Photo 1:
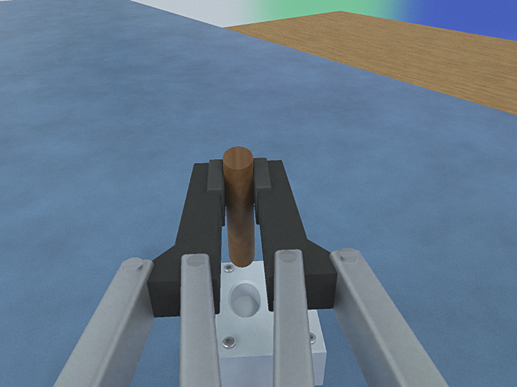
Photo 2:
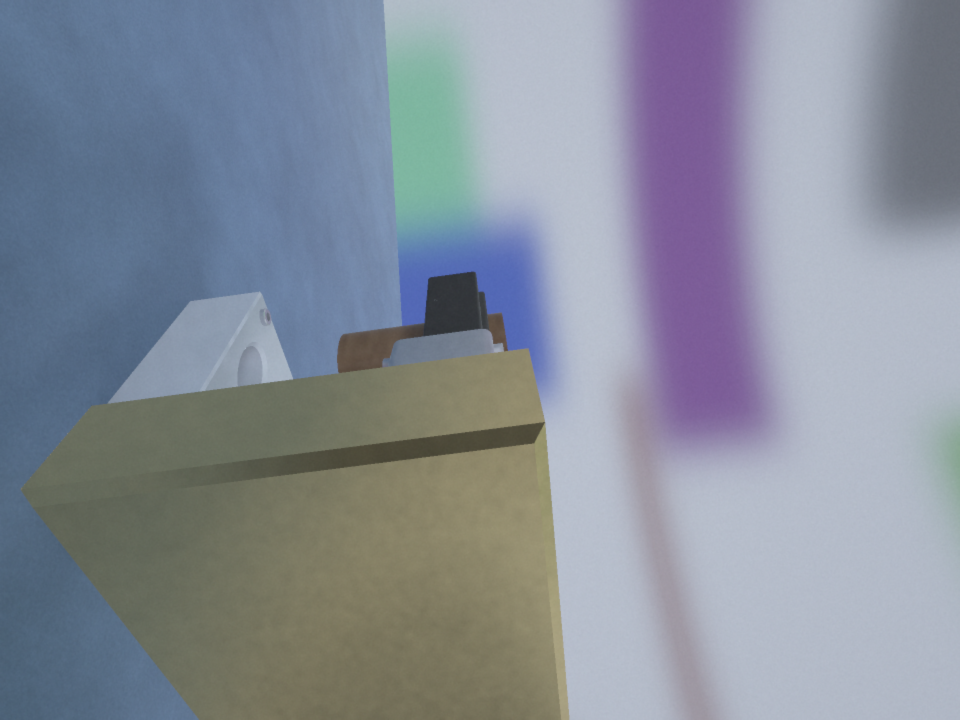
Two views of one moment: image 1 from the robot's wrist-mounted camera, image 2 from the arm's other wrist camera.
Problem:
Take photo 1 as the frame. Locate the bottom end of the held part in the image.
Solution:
[241, 252]
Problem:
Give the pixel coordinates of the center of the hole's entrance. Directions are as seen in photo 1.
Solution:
[245, 297]
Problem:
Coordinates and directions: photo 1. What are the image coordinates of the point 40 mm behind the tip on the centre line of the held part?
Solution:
[238, 162]
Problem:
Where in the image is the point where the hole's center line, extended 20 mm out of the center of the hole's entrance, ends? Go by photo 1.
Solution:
[244, 261]
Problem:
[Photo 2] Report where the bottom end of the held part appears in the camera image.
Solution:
[344, 357]
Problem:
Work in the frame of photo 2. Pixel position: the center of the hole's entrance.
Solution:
[253, 374]
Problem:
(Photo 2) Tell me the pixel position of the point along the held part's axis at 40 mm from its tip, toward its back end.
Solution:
[496, 336]
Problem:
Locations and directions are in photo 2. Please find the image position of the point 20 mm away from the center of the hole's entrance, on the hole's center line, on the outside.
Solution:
[329, 363]
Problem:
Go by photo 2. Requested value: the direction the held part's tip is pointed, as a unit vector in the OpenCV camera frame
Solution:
[-0.99, 0.13, 0.02]
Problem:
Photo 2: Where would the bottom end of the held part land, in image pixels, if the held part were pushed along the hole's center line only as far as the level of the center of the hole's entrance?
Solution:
[253, 370]
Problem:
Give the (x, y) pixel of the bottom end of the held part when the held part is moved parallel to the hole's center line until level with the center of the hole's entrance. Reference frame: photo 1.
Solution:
[243, 296]
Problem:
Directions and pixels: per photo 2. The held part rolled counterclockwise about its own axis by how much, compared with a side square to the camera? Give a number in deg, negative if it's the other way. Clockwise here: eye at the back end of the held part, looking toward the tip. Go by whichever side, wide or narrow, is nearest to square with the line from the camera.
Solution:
31
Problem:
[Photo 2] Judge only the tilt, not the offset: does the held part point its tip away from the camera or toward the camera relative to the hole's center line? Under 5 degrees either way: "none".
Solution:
none
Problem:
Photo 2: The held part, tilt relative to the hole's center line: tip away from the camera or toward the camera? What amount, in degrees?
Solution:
0 degrees
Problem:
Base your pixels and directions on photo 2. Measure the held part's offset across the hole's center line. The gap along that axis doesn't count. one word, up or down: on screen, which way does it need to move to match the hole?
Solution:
down
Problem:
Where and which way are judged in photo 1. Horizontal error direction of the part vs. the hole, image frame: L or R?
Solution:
L
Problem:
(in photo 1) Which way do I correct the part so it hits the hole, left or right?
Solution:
right
